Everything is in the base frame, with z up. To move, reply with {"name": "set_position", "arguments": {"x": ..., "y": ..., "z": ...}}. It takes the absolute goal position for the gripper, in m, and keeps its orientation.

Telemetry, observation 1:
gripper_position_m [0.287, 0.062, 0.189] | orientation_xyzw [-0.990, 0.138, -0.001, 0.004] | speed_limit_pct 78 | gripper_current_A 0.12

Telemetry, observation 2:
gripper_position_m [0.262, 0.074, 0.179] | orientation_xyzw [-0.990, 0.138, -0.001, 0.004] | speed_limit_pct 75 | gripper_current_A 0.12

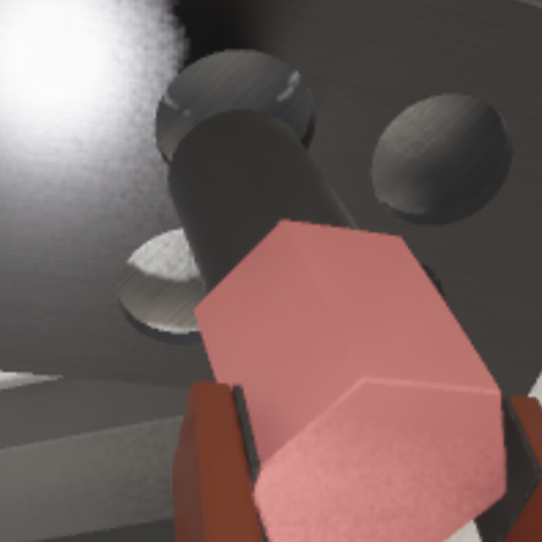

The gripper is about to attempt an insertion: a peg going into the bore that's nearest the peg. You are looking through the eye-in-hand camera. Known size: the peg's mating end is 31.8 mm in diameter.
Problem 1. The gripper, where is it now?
[0.262, 0.074, 0.179]
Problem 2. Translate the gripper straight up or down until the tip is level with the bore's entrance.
{"name": "set_position", "arguments": {"x": 0.262, "y": 0.074, "z": 0.171}}
